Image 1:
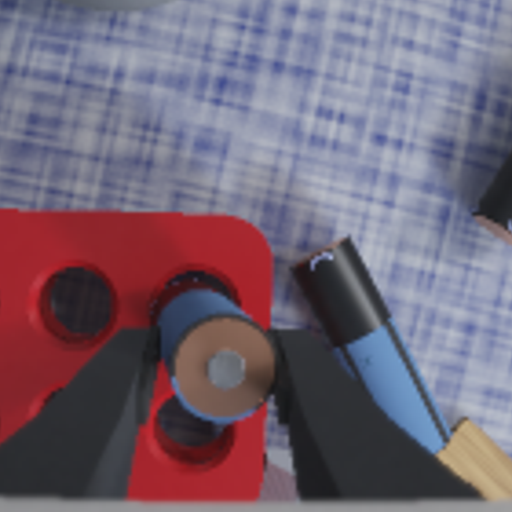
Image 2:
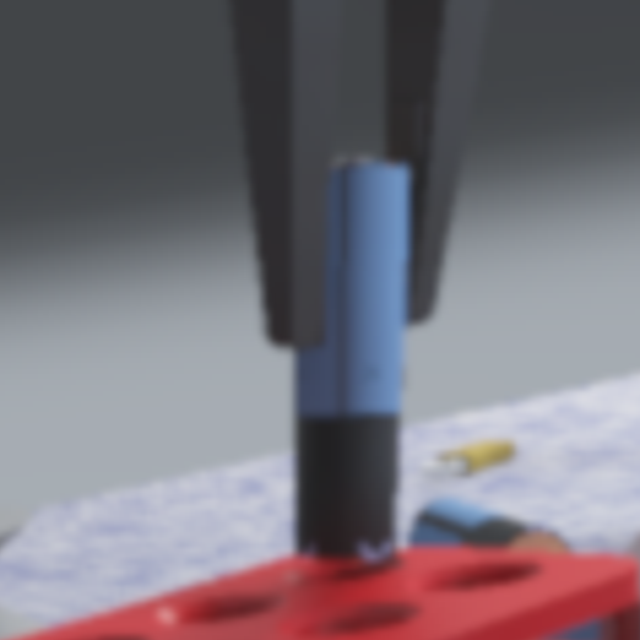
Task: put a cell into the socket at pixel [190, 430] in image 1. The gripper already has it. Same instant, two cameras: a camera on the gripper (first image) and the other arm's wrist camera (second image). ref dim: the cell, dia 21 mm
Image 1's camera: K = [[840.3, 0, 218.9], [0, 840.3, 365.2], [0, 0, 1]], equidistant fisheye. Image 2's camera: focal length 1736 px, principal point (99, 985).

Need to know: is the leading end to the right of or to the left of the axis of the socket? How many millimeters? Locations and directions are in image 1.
left, 0.2 mm

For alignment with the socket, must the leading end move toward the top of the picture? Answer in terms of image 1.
no

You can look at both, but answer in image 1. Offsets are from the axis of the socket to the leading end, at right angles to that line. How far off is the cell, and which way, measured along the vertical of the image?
31.6 mm toward the top

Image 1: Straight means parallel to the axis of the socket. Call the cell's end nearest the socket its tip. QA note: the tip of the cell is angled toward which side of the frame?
Left

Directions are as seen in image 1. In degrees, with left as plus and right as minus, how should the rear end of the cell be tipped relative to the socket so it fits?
+7.3°

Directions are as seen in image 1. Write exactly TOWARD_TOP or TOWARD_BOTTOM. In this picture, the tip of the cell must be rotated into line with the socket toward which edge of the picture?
TOWARD_BOTTOM
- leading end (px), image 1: (188, 318)
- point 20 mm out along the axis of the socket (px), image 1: (188, 448)
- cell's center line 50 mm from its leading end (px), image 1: (212, 350)
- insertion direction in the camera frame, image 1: [-0.01, -0.16, 0.99]
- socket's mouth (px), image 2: (474, 575)
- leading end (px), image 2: (344, 555)
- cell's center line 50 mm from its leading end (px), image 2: (349, 285)
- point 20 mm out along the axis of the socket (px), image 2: (467, 465)
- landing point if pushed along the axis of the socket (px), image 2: (346, 571)
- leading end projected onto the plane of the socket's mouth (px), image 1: (189, 317)
